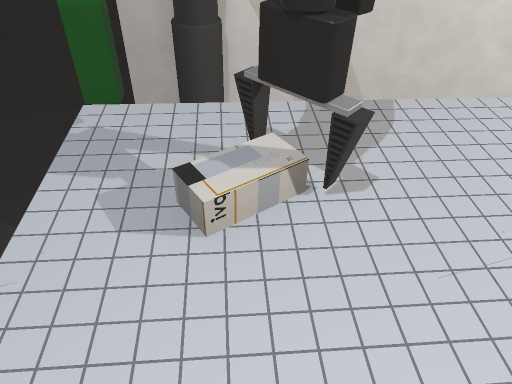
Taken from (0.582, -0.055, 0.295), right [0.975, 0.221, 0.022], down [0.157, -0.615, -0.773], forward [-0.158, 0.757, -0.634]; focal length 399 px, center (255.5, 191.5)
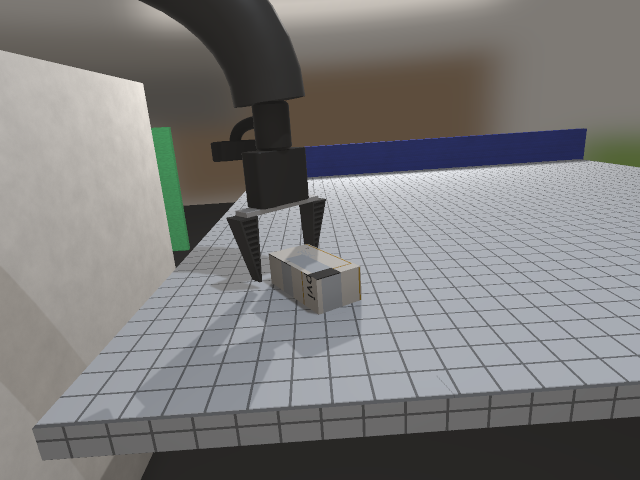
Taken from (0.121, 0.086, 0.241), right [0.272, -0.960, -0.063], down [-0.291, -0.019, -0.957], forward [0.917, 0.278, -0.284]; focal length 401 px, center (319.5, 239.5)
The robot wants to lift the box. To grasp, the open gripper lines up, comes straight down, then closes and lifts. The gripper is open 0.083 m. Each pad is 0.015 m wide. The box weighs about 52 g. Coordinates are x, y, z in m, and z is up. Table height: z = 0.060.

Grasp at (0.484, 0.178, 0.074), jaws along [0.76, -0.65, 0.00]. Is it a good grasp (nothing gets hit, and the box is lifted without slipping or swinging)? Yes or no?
Yes
